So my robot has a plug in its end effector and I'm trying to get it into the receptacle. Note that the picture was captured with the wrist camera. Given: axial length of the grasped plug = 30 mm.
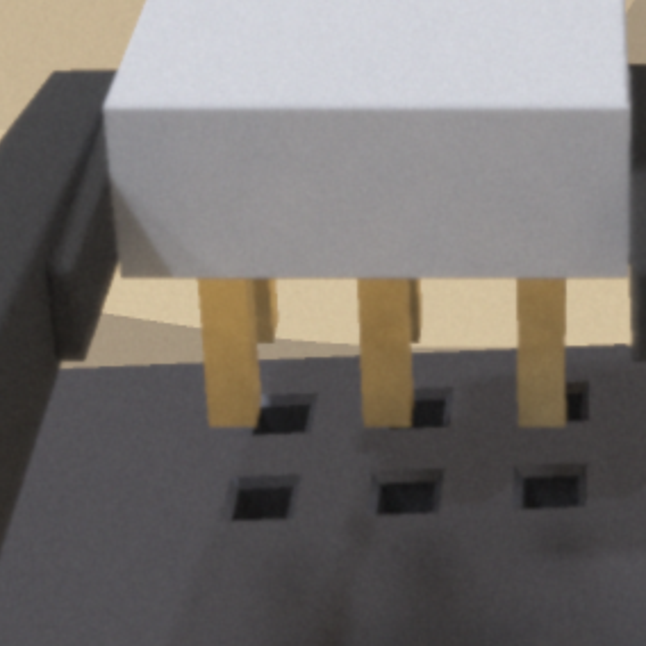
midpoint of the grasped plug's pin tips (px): x=394, y=371
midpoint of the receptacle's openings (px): x=411, y=448
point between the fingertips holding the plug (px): x=390, y=105
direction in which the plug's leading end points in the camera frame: [0.00, 0.90, 0.44]
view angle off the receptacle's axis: 54.9 deg
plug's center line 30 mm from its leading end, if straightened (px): x=353, y=36
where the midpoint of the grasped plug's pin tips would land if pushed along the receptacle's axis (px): x=408, y=488
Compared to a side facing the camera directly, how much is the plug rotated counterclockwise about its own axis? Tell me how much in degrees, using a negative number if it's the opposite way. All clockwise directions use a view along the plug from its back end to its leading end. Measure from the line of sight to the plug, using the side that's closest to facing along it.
-5.4
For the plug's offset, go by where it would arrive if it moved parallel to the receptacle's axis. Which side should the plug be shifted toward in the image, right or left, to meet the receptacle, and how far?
Right, 0.6 mm
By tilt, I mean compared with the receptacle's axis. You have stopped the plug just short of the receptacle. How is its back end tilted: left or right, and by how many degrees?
Right, 3.8°
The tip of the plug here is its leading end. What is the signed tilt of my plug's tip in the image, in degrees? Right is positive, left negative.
-3.8°
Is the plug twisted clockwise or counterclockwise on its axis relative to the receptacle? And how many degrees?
counterclockwise, 1.1 deg
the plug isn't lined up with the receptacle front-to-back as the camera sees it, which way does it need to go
back, away from the camera
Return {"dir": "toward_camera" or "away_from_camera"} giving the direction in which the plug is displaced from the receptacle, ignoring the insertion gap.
{"dir": "toward_camera"}
